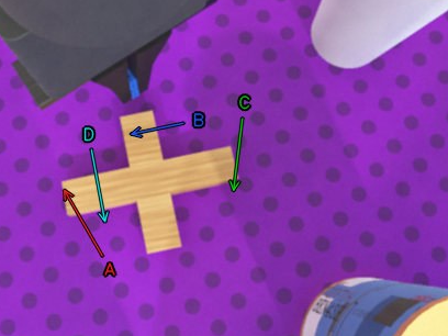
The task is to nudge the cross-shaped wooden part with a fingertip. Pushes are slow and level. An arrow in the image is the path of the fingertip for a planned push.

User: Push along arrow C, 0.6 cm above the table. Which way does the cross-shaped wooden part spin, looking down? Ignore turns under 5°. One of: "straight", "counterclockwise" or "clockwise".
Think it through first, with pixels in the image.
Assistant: The push goes from [242, 118] to [233, 190].
In the image, it goes mostly down.
The center of mass is at [150, 181].
The push's line passes right of the center of mass.
Pushing down, right of the center of mass, turns it clockwise.
Answer: clockwise
